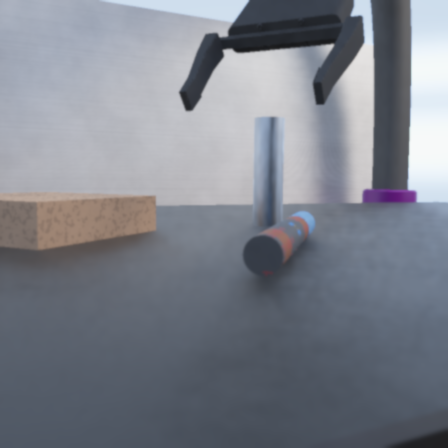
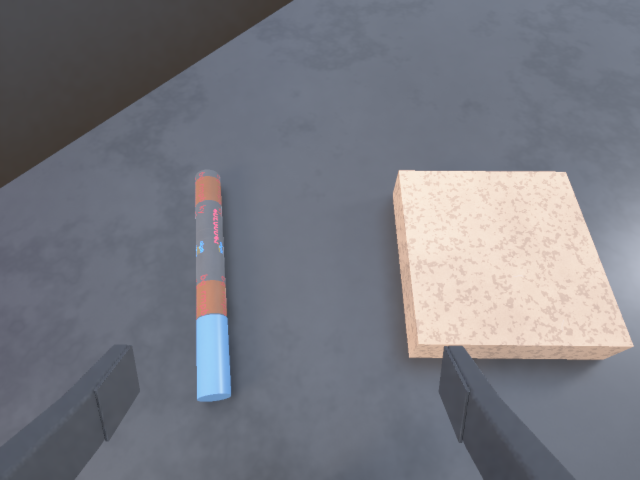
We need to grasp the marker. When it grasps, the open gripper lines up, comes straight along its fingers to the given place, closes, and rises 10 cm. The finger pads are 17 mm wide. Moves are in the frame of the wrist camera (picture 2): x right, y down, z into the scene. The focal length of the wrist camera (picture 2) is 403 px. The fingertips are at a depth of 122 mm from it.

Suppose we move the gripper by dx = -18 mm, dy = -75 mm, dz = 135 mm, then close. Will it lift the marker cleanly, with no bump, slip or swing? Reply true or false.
false

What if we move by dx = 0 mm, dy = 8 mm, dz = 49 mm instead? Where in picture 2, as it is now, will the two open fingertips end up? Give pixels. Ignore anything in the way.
[189, 351] and [406, 351]

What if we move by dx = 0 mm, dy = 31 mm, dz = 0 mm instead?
[136, 472] and [440, 473]

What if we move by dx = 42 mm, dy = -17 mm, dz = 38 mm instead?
[286, 293] and [518, 294]

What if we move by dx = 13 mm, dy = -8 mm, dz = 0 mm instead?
[180, 341] and [485, 341]

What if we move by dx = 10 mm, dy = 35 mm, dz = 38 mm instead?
[204, 425] and [436, 426]

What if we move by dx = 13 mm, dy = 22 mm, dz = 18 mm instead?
[196, 414] and [462, 415]

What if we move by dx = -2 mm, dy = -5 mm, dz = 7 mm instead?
[138, 345] and [426, 346]
